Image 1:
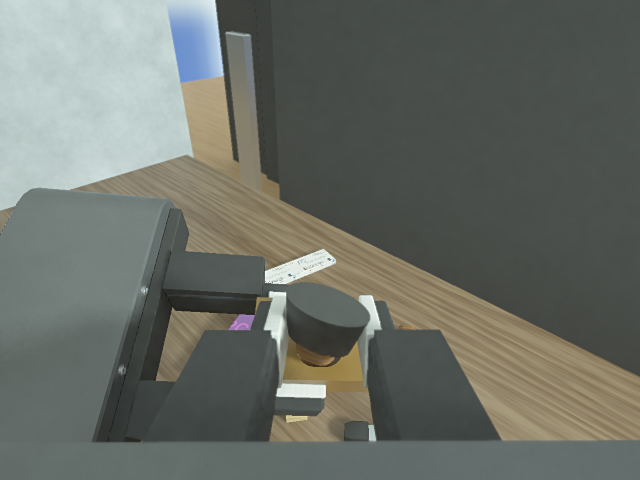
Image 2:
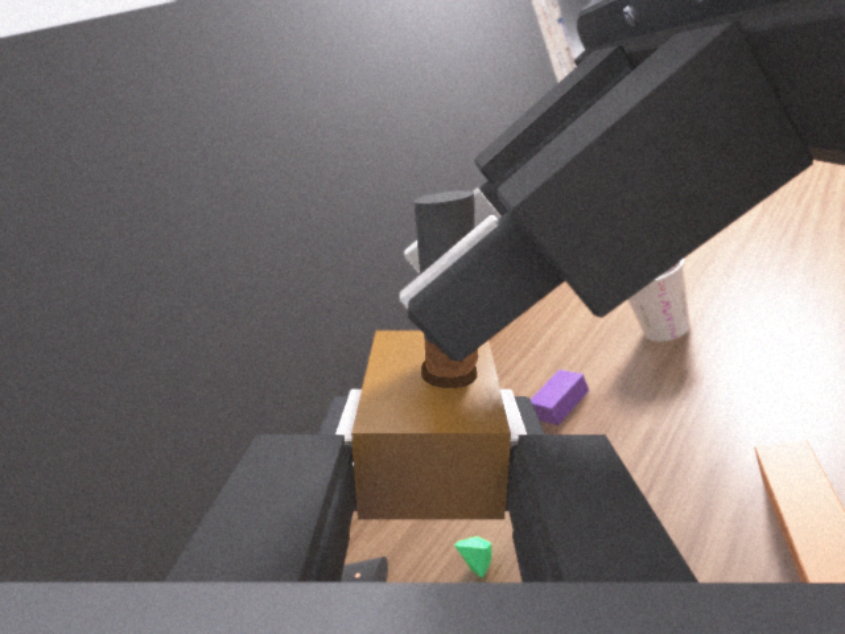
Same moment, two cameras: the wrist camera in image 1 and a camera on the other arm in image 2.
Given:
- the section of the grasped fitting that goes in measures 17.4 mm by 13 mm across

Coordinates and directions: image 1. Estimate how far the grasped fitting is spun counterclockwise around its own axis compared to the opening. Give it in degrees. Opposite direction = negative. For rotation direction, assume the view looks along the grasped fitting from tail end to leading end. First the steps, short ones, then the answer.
Across its leading end, its midline runs from [298, 341] to [334, 355]
Matched to the opening, that would run from [296, 348] to [335, 349]
So it's rolled about 19° clockwise
So: -19
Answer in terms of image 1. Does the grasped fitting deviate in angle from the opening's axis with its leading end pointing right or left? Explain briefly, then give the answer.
Leading end at [316, 348]
30 mm back along its center line: [323, 321]
If it were straight, that would be at [316, 325]
The difference has a component of 6.4 px right
At about 2.8 px/mm, that's 6.4 / 2.8 = 2.3 mm
Its tail end leans asin(2.3 / 30) = 4° that way, so its leading end points left
So: Left
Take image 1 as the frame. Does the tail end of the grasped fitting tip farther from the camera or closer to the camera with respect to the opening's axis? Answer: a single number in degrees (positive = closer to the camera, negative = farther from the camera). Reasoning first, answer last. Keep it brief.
Leading end at [316, 348]
30 mm back along its center line: [323, 321]
If it were straight, that would be at [316, 325]
The difference has a component of 4.3 px farther from the camera
At about 2.71 px/mm, that's 4.3 / 2.71 = 1.6 mm
Its tail end leans asin(1.6 / 30) = 3° that way, so its leading end points closer to the camera
So: -3
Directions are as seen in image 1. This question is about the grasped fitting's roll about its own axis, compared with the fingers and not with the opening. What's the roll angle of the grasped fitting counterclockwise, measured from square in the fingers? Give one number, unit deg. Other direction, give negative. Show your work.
Across its leading end, its midline runs from [298, 341] to [334, 355]
Square in the fingers, that would run from [296, 348] to [335, 349]
So it's rolled about 20° clockwise
So: -20
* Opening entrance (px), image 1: [319, 348]
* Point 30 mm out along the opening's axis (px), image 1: [321, 325]
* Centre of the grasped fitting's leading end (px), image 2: [452, 364]
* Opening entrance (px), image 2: [449, 370]
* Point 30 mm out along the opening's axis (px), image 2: [450, 266]
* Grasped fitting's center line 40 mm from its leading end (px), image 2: [446, 217]
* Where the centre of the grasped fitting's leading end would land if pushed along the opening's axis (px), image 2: [452, 373]
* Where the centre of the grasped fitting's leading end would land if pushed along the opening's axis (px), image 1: [316, 350]
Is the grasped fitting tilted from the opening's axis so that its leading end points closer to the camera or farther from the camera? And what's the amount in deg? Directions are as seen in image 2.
Closer, 4°
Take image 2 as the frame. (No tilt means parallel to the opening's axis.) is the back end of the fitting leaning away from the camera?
yes
